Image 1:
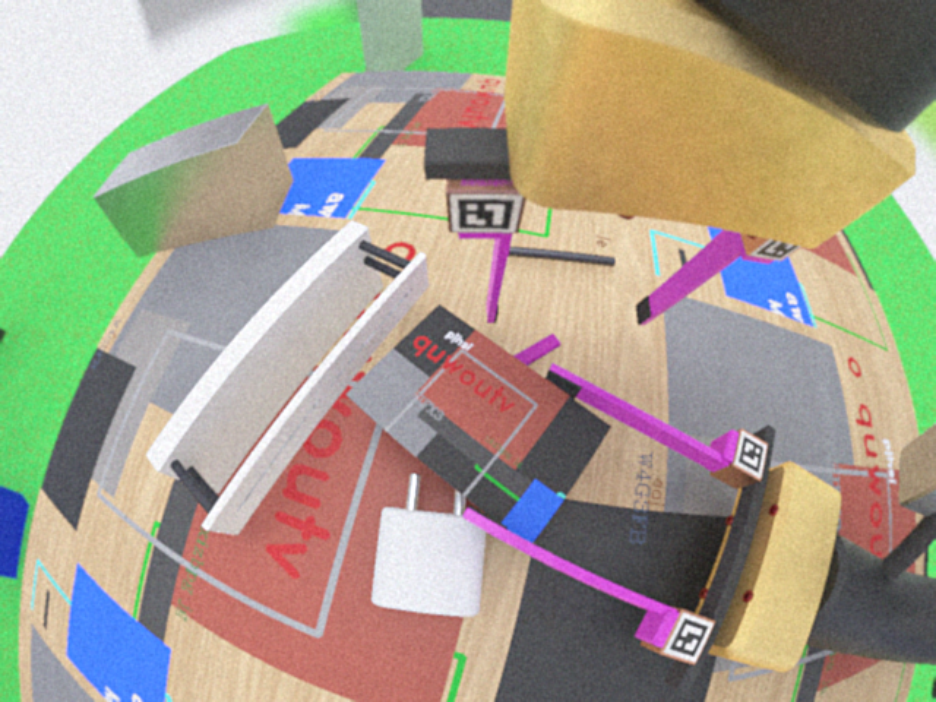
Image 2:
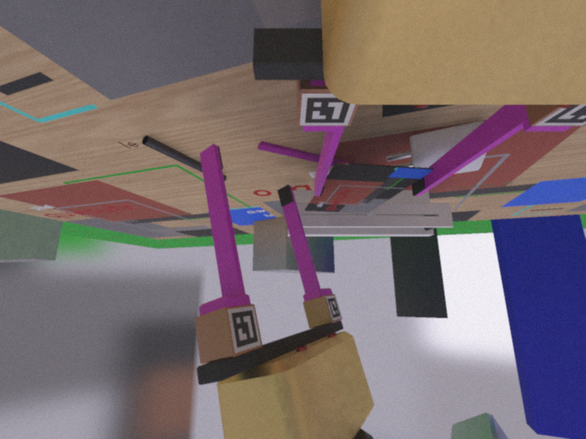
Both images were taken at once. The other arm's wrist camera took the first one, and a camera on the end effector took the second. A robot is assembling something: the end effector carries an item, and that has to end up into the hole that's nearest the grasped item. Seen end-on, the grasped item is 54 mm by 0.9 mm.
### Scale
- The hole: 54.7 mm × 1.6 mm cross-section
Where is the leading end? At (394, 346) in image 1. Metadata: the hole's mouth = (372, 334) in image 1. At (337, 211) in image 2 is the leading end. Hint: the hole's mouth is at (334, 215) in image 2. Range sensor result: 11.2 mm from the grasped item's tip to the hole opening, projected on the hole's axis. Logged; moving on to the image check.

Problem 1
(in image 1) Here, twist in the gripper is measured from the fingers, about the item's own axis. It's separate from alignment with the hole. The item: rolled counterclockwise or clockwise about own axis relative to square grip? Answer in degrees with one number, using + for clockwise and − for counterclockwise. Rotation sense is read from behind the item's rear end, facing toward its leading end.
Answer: -0.1
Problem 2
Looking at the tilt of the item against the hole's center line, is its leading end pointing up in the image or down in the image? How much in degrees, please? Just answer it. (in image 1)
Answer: 7.7 deg up
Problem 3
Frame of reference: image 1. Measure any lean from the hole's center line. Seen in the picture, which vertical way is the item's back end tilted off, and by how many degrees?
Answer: Down, 7.7°
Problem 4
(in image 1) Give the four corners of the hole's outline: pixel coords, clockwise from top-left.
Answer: (410, 289), (410, 291), (332, 384), (331, 383)
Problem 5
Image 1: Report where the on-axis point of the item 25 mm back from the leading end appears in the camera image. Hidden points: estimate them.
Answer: (441, 384)
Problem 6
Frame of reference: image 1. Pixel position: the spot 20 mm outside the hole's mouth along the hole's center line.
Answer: (412, 356)
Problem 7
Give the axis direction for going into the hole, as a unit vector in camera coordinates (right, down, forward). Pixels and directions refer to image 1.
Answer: [-0.85, -0.46, 0.25]
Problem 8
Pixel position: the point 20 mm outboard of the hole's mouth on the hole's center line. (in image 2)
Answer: (338, 209)
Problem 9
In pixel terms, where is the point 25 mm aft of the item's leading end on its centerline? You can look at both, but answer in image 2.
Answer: (347, 202)
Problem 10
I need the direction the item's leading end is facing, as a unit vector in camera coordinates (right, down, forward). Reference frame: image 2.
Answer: [-0.13, 0.26, 0.96]
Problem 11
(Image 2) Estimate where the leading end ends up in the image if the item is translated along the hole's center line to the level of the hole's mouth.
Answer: (334, 214)
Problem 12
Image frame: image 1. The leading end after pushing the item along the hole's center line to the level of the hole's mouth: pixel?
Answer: (373, 334)
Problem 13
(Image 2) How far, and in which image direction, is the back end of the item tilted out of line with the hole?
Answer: 7.7° to the right
